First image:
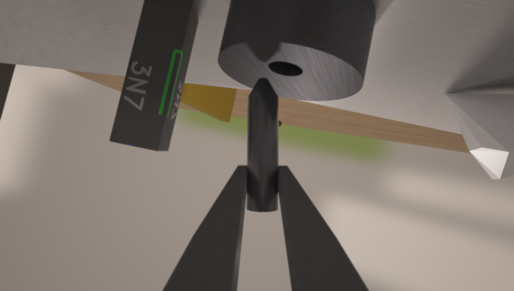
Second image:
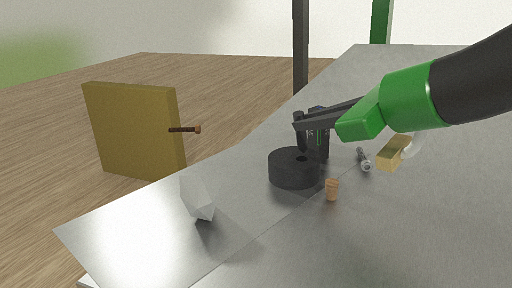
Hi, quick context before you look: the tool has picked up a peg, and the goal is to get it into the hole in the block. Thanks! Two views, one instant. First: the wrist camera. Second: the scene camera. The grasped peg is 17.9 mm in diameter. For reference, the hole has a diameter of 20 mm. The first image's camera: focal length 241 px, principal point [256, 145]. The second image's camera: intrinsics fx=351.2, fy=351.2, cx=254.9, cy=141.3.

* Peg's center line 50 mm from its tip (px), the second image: [300, 126]
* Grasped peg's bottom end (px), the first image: [263, 79]
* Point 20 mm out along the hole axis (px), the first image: [278, 103]
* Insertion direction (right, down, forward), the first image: [0.21, -0.98, 0.06]
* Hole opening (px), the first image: [285, 69]
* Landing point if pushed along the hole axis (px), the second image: [303, 155]
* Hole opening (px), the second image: [301, 158]
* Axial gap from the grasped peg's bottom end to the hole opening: 0.66 cm
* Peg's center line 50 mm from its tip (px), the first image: [262, 165]
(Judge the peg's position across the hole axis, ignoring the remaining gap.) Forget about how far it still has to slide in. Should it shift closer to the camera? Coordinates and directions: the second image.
Yes
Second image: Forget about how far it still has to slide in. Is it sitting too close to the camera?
No
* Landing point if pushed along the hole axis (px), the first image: [265, 68]
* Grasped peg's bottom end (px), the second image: [303, 152]
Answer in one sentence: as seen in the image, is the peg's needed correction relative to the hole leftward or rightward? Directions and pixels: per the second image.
Its needed correction is leftward.
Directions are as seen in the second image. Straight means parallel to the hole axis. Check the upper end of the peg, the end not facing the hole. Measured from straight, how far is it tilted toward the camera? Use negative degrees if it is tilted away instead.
9.5°
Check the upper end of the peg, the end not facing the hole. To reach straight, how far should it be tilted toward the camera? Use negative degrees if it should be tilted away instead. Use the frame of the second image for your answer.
-9.5°
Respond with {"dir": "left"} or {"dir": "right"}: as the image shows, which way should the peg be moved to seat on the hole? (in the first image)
{"dir": "right"}
